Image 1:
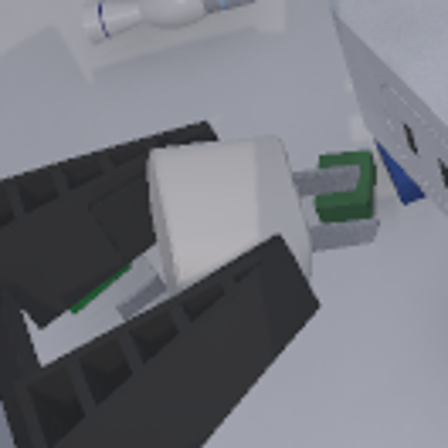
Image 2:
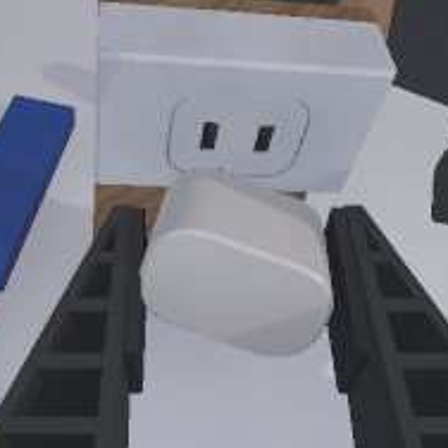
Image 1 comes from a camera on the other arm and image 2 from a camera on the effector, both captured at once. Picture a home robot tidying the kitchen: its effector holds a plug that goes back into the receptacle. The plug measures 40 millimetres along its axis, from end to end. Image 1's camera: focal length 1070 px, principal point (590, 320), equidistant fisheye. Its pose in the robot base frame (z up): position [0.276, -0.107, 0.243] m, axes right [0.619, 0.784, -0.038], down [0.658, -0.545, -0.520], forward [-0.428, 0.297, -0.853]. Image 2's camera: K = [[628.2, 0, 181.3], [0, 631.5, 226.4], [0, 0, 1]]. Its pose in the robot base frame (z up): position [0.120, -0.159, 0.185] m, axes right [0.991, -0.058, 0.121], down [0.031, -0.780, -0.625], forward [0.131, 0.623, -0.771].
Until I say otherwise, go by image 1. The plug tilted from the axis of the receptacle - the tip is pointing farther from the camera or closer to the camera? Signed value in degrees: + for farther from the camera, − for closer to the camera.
8
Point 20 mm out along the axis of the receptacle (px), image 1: (340, 212)
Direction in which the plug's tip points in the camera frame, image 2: [0.13, -0.49, 0.86]
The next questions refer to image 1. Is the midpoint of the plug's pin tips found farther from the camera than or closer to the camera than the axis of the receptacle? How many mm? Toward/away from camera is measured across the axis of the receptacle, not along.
Farther, 1 mm
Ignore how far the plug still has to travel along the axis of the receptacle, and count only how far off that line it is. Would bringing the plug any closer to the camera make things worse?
No
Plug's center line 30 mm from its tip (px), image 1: (212, 225)
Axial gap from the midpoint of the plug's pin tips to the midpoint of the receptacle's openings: 14 mm
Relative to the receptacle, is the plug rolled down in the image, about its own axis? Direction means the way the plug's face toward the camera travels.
Yes
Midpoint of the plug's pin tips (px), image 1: (367, 203)
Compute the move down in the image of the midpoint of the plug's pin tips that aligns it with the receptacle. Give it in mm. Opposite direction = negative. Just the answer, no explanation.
-1
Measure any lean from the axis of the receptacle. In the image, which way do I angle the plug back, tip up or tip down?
Tip up
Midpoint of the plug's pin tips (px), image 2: (243, 190)
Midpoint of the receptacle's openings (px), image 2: (236, 137)
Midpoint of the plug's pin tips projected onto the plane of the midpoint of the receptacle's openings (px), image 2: (236, 143)
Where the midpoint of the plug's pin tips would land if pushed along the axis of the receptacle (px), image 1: (430, 164)
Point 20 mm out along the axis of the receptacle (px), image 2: (247, 205)
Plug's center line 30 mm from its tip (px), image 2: (236, 266)
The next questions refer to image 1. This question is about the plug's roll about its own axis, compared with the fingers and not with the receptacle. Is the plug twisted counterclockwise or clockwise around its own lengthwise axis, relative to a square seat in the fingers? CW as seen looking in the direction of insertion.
Clockwise
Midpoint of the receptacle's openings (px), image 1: (428, 157)
